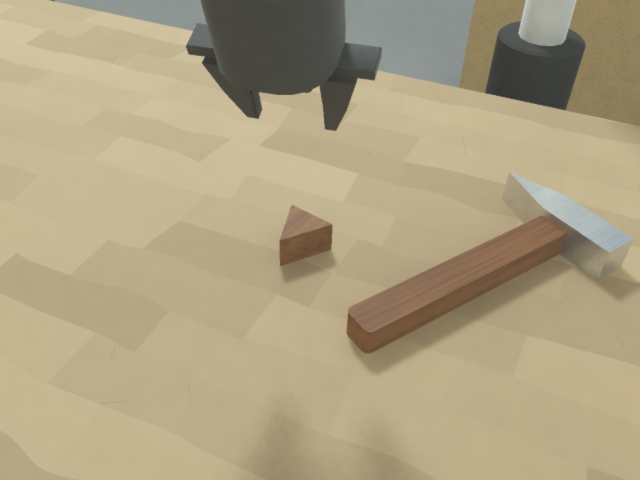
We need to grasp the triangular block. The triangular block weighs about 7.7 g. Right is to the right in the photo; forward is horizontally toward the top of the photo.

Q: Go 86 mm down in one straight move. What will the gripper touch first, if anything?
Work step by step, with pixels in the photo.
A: Path of the gripper's tip: (293, 119) to (293, 245)
Height above the table: 117 mm to 32 mm
Nothing is in the way.
Answer: Nothing
